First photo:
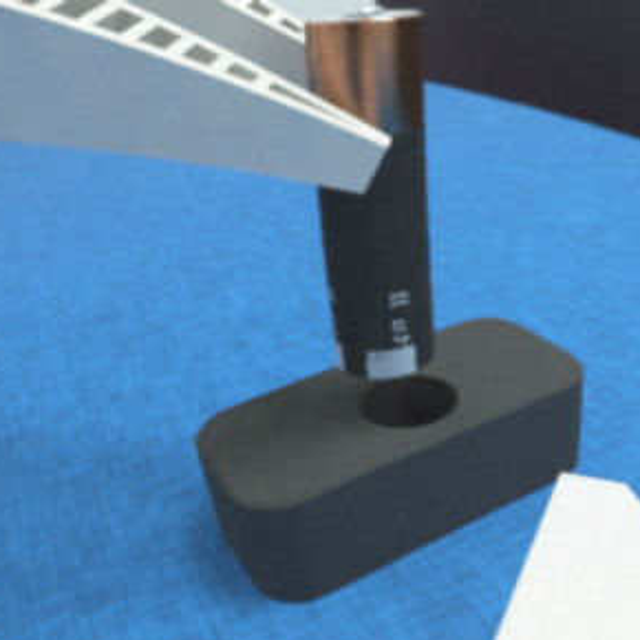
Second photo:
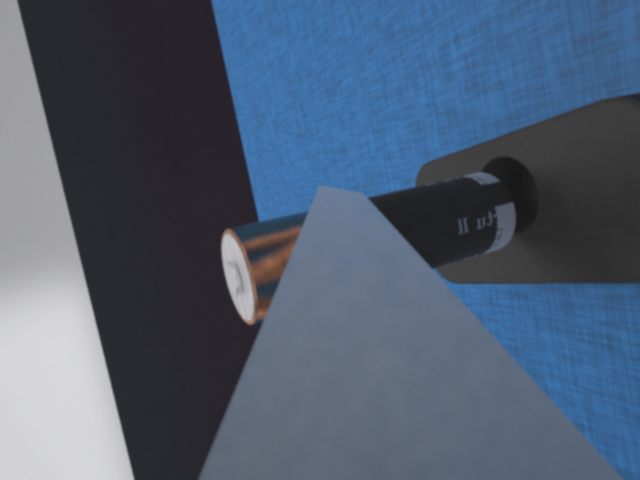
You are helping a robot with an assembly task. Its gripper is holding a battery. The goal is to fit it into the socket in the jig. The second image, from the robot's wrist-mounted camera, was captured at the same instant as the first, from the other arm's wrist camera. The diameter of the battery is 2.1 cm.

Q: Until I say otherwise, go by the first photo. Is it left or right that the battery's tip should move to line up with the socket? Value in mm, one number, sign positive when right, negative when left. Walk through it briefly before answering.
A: Leading end at (386, 355), socket at (408, 400)
Gap along the axis ≈ 11.1 mm
Pushed straight in, it lands at (390, 400)
Its miss has a component of 17.6 px left
Scale that way ≈ 4.58 px/mm
Offset = 17.6 / 4.58 = 3.8 mm
Final answer: 3.8

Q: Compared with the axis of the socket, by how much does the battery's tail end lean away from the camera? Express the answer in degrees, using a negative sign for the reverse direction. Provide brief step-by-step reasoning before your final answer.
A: If it were straight, the battery would be seen about 62° from end-on
It's seen about 62° from end-on
Its tail end leans 62 - 62 = 0°
Final answer: 0

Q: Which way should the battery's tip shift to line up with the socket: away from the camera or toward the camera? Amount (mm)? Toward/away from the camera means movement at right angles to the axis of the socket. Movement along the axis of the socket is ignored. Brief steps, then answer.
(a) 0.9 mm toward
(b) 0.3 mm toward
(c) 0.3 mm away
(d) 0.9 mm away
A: The first photo: leading end at (386, 355), socket at (408, 400)
The second photo: leading end at (485, 211), socket at (506, 195)
Let g be the gap along the axis, d the offset away from the first photo's camera, and s the offset to the right in the first photo
s ≈ -3.8 mm
In the first photo it looks 9.9 mm out along the axis: 0.85 g + 0.52 d + 0.01 s = 9.9
In the second photo it looks 2.7 mm across the axis (down is positive): 0.87 d - 0.5 s = 2.7
Solving: g = 11.1 mm, d = 0.9 mm
Final answer: a
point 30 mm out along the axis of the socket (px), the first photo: (398, 272)
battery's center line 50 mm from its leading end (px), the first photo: (367, 120)
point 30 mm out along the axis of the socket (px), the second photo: (419, 217)
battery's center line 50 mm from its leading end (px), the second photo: (319, 255)
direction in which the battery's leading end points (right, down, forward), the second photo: [0.89, -0.22, 0.40]
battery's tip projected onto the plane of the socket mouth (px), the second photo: (516, 203)
